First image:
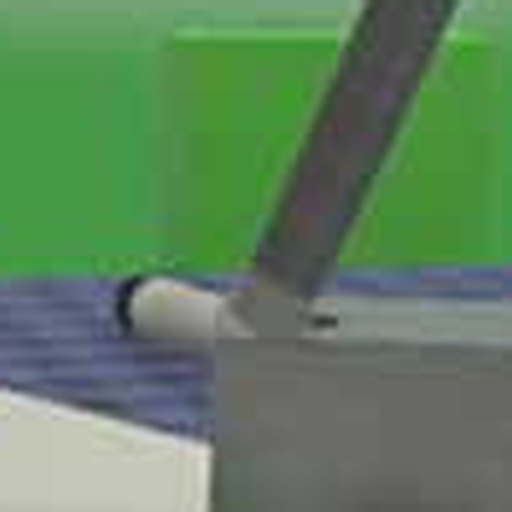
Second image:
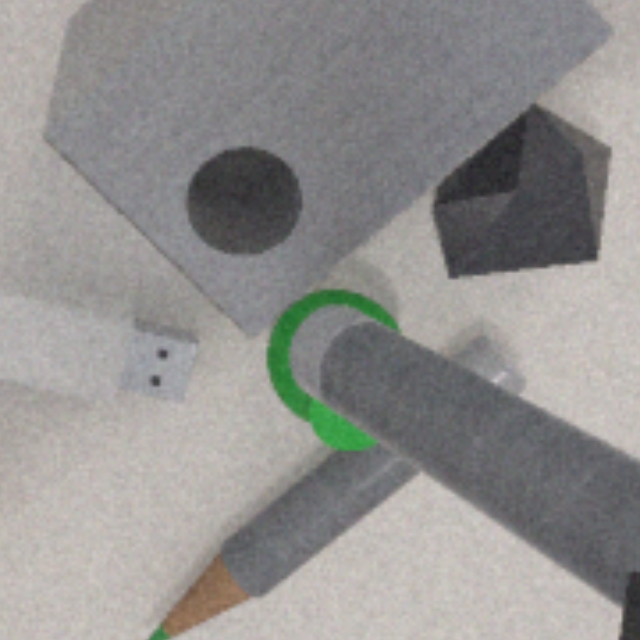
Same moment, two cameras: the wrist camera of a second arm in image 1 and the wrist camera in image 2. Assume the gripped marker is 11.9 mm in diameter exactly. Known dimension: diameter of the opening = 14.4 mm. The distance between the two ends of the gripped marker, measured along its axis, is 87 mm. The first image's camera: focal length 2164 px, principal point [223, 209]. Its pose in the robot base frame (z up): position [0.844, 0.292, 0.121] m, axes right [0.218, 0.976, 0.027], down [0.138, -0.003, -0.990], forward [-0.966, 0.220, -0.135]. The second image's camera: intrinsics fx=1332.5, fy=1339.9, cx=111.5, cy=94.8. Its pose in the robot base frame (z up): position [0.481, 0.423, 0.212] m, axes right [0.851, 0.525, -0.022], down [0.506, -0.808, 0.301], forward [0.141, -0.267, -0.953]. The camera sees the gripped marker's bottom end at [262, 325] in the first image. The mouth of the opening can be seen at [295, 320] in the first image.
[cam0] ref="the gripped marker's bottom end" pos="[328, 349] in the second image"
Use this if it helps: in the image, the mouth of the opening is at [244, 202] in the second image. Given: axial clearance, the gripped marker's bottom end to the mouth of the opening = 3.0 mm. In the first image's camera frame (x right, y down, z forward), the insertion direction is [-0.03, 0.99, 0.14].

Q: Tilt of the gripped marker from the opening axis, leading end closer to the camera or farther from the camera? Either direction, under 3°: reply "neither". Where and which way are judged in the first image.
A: Farther
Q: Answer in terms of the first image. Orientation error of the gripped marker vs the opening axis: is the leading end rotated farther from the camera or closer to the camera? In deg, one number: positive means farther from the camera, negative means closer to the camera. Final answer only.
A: 7
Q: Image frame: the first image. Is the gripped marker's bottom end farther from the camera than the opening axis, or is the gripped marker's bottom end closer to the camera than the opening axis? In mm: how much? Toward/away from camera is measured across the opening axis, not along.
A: Closer, 21 mm
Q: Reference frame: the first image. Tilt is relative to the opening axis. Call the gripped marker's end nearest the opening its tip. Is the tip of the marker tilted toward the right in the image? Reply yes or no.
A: no
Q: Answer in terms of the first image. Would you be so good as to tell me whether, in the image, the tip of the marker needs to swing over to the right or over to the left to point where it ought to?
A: It needs to swing 22° over to the right.
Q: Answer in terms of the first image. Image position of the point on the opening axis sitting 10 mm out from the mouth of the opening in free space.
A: [297, 257]
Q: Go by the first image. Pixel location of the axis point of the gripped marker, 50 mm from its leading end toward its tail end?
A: [405, 14]
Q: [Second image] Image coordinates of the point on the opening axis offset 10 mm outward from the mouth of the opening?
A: [250, 235]
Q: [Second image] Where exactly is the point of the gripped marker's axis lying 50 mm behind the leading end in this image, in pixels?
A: [597, 512]
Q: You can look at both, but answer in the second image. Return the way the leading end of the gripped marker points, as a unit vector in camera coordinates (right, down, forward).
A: [-0.33, -0.11, 0.94]
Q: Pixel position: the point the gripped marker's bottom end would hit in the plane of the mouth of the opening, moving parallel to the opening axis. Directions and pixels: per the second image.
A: [325, 338]
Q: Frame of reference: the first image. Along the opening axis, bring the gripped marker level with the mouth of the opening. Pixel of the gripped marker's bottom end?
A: [261, 346]
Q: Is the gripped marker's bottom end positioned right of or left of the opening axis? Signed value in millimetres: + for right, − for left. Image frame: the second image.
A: 6
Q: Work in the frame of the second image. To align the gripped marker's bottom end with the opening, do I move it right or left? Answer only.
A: Left
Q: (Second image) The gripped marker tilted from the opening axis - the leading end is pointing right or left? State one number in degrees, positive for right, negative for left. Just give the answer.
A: -23
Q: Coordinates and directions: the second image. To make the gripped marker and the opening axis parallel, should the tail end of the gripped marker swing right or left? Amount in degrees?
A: Left, 23°
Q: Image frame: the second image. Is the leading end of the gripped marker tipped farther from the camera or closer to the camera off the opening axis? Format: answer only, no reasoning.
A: Farther
